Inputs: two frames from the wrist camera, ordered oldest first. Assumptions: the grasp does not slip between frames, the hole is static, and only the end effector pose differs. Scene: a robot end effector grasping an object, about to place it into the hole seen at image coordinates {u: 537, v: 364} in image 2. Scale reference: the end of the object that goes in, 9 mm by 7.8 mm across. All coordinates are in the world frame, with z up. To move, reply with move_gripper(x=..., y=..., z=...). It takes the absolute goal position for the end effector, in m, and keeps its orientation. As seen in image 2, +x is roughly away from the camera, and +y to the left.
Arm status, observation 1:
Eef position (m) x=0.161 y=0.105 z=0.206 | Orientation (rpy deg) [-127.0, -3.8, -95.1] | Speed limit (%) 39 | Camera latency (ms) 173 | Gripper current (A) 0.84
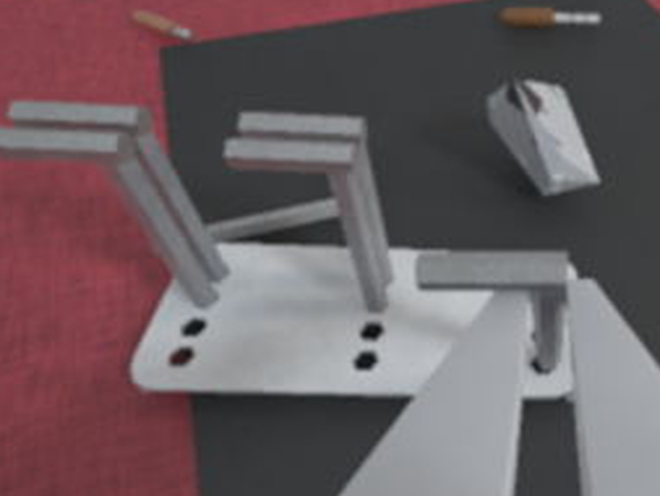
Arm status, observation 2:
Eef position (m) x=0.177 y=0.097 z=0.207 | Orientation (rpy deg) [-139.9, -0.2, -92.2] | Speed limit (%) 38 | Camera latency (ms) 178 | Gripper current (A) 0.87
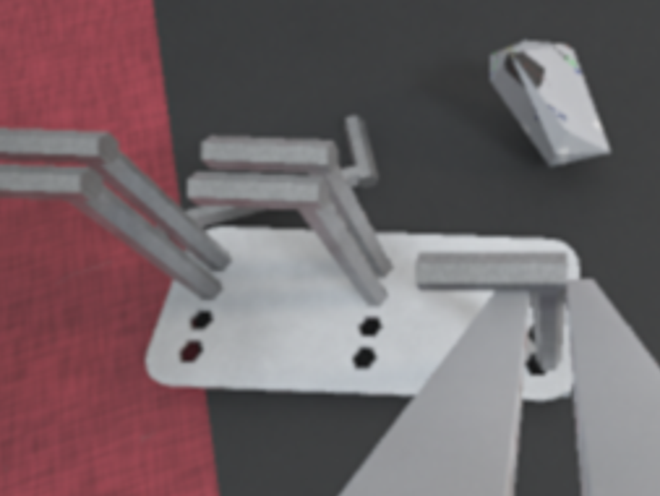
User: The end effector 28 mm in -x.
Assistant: move_gripper(x=0.149, y=0.097, z=0.207)
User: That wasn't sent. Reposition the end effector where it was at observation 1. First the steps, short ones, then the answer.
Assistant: Now at x=0.177 y=0.097 z=0.207
Move by x=-0.016 y=0.008 z=-0.001
x: 0.177 - 0.016 = 0.161
y: 0.097 + 0.008 = 0.105
z: 0.207 - 0.001 = 0.206
So: move_gripper(x=0.161, y=0.105, z=0.206)
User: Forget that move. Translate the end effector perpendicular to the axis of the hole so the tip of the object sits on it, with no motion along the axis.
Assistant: move_gripper(x=0.176, y=0.101, z=0.207)
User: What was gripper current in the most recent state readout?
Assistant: 0.87 A
